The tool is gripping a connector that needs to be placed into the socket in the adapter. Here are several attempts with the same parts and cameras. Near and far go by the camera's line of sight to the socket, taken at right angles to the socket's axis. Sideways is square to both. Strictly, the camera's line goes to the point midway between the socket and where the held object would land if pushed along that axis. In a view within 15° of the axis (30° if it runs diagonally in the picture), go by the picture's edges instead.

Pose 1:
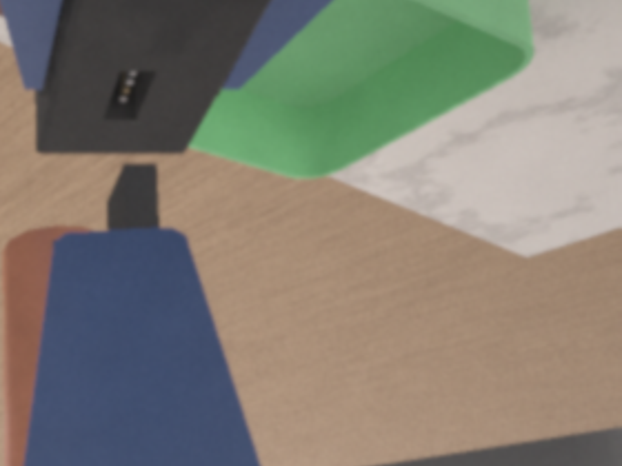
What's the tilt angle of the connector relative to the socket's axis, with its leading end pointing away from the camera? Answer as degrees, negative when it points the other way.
0

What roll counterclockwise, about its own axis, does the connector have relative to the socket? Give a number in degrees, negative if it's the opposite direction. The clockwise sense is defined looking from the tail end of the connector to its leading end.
0

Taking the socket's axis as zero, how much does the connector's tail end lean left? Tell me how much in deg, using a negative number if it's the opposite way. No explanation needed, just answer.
0

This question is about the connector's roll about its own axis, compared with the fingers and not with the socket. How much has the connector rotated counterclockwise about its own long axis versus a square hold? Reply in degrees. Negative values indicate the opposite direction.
-6

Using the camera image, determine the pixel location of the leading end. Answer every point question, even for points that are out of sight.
(130, 181)

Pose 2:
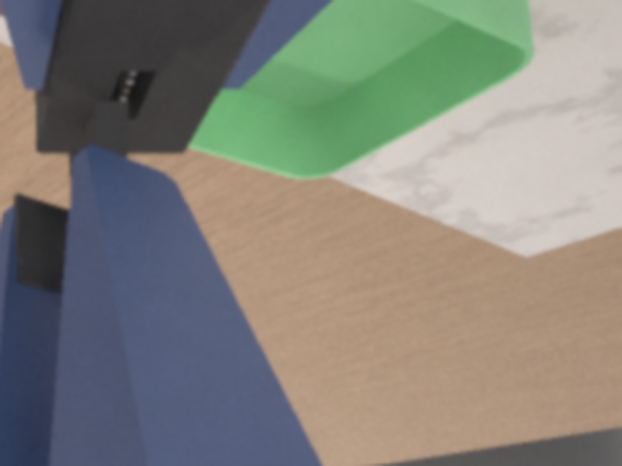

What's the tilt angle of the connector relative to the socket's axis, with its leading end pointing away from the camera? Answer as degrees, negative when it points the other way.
-4

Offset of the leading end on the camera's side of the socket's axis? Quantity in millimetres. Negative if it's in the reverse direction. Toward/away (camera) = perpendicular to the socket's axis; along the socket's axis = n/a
-4.0

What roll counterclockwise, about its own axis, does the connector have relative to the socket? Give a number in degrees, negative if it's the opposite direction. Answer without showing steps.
1

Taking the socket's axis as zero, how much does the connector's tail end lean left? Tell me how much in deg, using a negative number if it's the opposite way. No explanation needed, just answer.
2

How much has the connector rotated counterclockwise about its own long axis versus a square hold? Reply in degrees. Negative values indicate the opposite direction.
31

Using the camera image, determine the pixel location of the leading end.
(104, 118)

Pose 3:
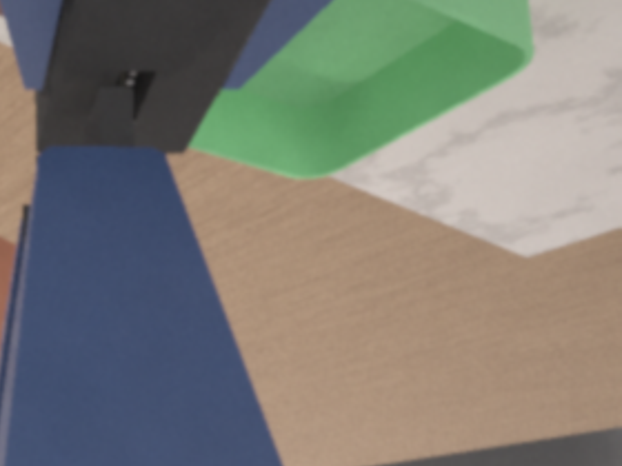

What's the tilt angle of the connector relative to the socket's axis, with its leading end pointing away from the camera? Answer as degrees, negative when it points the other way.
-2

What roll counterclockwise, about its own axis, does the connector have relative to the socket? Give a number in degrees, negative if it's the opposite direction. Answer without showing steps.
-1

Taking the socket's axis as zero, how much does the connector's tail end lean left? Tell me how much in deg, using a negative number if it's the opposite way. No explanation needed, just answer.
0

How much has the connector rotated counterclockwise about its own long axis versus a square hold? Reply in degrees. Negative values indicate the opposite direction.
0

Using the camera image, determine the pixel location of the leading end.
(107, 107)

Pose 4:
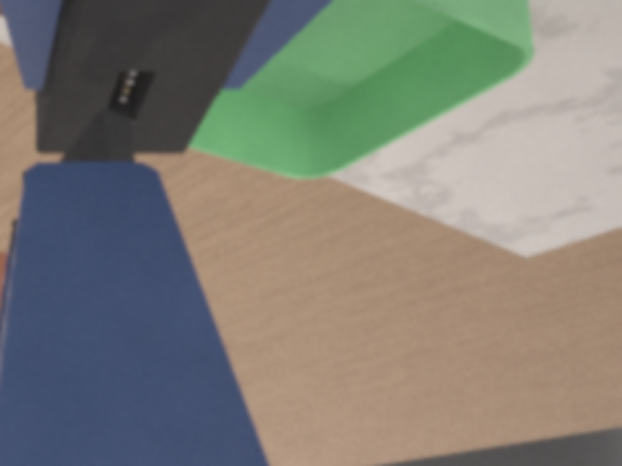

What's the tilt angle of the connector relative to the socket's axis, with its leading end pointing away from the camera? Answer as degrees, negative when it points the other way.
14

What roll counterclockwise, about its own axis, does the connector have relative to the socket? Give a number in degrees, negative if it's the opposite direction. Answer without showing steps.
-25

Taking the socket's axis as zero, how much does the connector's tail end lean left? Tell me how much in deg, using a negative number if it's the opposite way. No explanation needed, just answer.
-3

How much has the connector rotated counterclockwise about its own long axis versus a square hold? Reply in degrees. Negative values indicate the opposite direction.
-25

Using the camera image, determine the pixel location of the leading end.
(92, 138)

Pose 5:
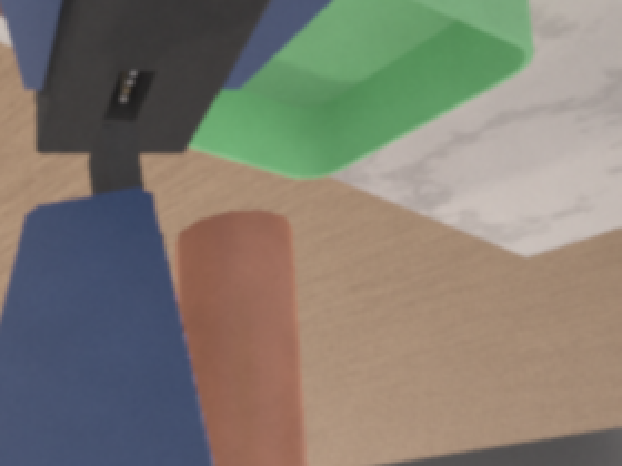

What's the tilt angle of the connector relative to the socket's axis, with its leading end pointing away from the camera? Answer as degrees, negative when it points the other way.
-7

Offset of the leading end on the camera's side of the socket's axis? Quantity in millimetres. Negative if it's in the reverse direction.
2.1

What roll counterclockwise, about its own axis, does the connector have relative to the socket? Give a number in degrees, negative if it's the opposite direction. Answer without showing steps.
1

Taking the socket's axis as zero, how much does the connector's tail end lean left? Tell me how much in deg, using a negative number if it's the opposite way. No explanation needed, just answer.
-6

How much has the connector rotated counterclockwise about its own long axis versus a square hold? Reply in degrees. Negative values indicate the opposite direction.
-20

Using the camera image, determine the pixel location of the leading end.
(109, 140)

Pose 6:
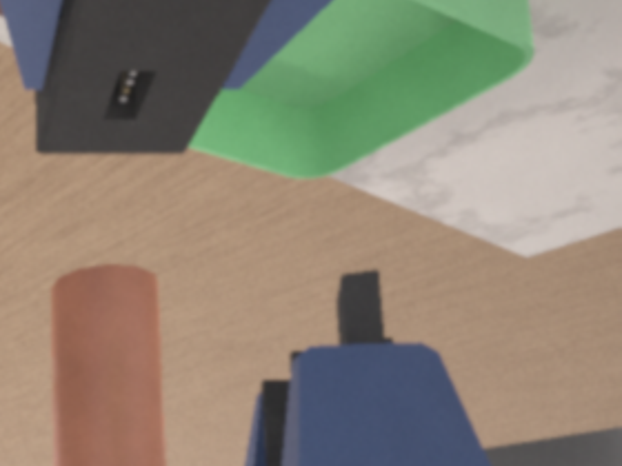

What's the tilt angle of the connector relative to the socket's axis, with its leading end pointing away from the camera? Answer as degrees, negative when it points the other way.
0

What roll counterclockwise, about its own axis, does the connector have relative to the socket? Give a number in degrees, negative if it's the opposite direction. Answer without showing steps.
22

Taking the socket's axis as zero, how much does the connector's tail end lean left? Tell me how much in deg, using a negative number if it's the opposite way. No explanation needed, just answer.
0

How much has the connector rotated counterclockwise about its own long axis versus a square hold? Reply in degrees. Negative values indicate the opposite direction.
16

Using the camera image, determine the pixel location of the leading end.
(356, 285)

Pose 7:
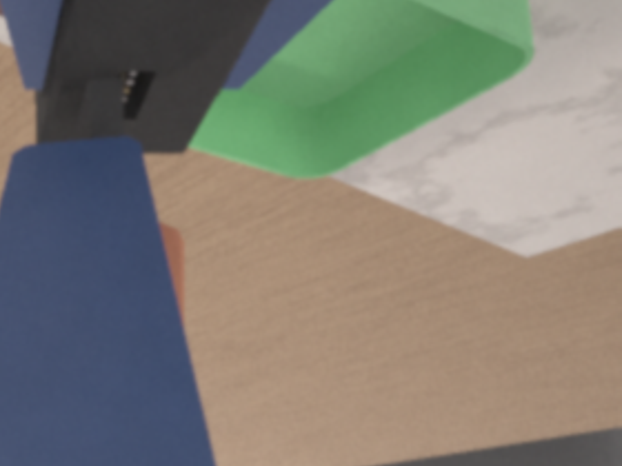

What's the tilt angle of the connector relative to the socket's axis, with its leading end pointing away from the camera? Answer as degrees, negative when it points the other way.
-1

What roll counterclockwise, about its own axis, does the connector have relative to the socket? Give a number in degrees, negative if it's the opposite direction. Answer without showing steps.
1

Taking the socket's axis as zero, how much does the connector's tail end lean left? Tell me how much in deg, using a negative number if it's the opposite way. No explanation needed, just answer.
0

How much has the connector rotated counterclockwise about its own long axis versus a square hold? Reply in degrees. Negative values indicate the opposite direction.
-11

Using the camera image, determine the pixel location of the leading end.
(98, 99)

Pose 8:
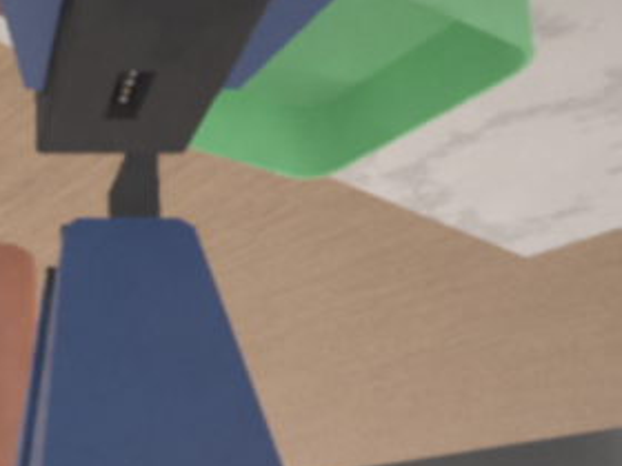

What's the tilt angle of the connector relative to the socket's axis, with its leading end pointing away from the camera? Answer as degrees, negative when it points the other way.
0

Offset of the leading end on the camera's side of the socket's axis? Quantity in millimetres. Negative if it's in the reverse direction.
0.0

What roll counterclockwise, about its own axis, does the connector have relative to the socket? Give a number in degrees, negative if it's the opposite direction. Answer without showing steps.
0

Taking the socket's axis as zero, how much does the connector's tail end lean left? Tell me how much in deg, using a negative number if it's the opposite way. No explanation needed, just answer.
0

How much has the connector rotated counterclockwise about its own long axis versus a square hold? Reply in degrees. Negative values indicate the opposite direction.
0

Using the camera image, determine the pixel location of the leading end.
(131, 173)
